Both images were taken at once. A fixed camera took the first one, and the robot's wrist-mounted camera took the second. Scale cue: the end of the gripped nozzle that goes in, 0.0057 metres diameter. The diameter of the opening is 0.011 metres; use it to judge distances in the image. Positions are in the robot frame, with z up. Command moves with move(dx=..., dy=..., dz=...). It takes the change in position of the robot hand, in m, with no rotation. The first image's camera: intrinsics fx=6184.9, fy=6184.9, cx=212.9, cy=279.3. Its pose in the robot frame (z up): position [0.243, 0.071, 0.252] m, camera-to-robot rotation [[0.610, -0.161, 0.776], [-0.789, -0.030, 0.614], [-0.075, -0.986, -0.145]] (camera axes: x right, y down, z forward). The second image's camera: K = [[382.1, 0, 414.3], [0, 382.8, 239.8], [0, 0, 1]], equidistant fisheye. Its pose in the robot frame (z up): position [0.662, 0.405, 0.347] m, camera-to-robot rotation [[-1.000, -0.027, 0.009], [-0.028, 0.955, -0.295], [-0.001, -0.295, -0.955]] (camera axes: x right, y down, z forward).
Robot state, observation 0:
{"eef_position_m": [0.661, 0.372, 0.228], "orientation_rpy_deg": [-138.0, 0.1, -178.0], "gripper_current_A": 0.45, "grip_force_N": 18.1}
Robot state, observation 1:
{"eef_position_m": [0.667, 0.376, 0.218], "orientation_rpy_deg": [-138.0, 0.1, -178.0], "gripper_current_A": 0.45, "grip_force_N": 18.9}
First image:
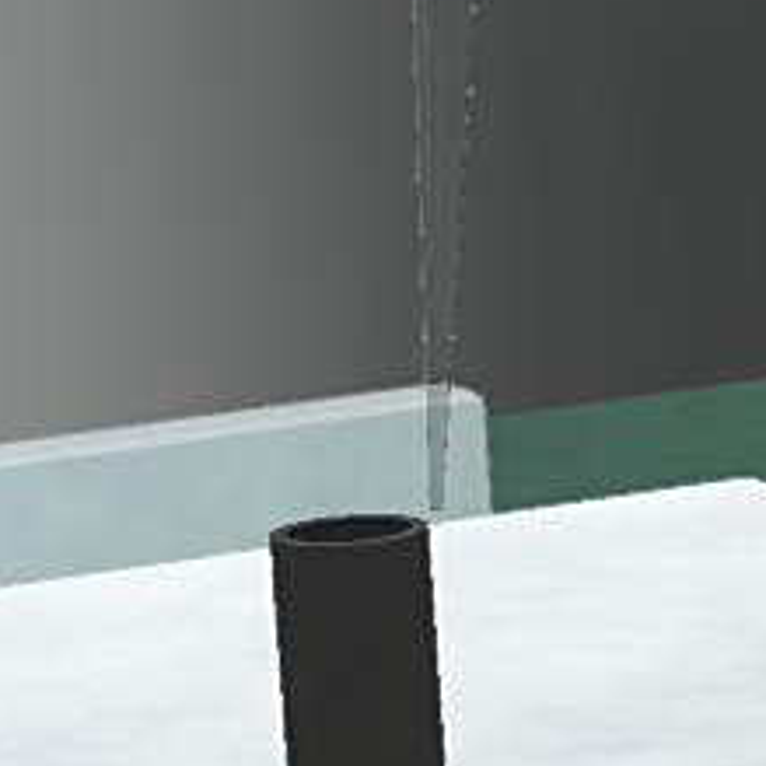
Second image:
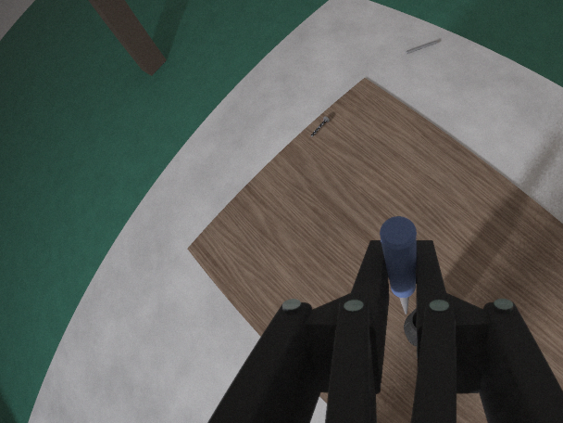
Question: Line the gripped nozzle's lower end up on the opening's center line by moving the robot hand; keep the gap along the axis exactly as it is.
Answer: move(dx=-0.009, dy=0.003, dz=0.000)
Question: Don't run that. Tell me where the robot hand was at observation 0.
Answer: [0.661, 0.372, 0.228]
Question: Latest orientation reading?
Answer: [-138.0, 0.1, -178.0]
